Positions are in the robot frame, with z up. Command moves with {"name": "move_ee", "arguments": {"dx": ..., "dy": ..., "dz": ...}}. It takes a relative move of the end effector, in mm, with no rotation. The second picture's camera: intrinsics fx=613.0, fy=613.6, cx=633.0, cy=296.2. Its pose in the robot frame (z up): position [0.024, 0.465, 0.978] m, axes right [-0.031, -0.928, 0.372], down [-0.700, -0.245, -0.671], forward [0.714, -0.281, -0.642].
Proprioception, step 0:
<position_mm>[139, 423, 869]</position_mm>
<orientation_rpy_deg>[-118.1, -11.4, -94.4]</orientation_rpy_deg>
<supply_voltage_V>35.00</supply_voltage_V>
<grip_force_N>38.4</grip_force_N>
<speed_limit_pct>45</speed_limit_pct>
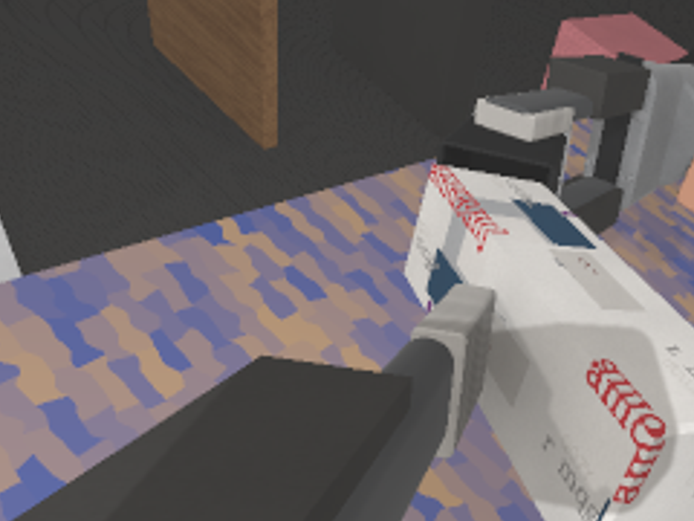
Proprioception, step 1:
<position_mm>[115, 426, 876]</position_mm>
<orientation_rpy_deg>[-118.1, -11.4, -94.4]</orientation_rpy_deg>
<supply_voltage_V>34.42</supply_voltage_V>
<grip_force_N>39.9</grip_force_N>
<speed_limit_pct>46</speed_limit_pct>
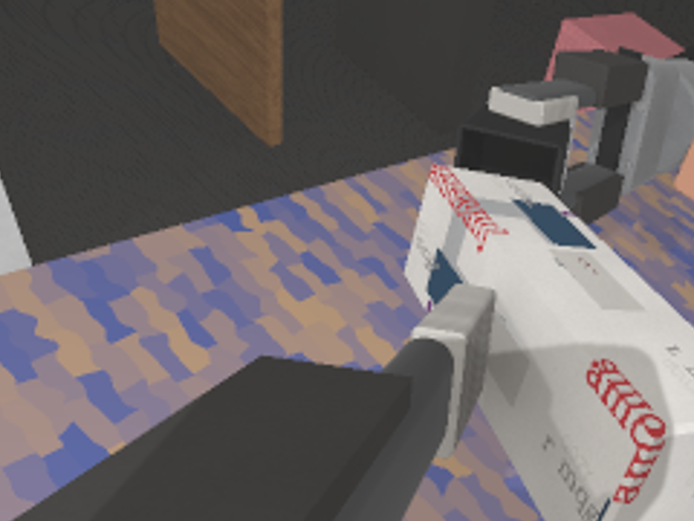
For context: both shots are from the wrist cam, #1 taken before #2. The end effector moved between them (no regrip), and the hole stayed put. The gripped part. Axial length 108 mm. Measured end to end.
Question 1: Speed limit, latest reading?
46%
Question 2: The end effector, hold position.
{"name": "move_ee", "arguments": {"dx": 0, "dy": 0, "dz": 0}}
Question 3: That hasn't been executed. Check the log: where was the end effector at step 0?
[139, 423, 869]
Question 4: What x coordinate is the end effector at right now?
115
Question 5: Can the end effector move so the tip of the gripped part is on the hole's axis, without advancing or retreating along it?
{"name": "move_ee", "arguments": {"dx": -1, "dy": -1, "dz": -3}}
